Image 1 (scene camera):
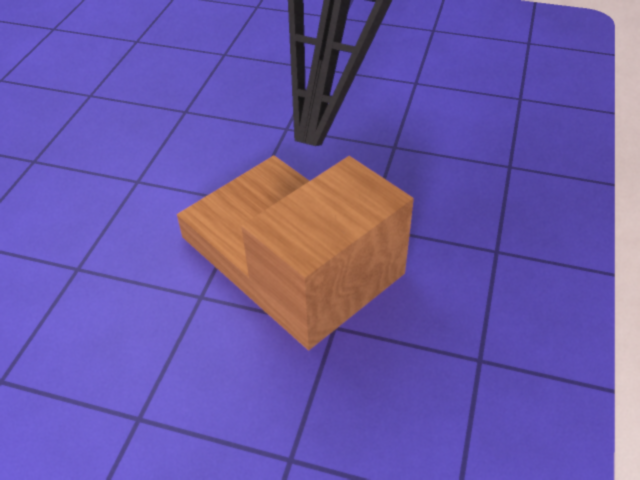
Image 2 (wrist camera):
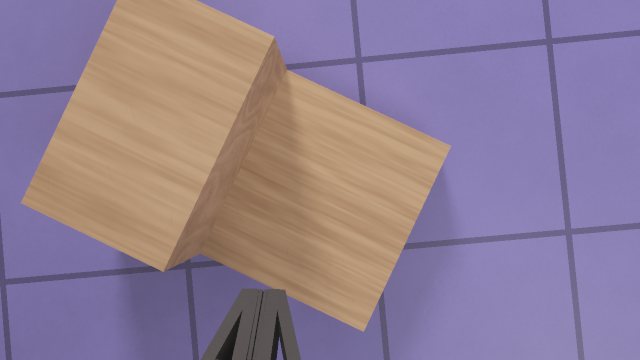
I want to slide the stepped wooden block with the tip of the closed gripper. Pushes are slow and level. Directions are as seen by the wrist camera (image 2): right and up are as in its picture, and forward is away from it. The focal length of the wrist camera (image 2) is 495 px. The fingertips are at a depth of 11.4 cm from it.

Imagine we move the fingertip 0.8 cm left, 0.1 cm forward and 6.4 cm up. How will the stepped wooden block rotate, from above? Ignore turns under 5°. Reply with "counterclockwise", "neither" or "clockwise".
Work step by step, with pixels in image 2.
The push goes from (264, 302) to (232, 27).
In image 2, it goes mostly up.
The center of mass is at (229, 155). Projected to the push's height, it's at (209, 148).
The push's line passes right of the center of mass.
Pushing up, right of the center of mass, turns it counterclockwise.
Answer: counterclockwise
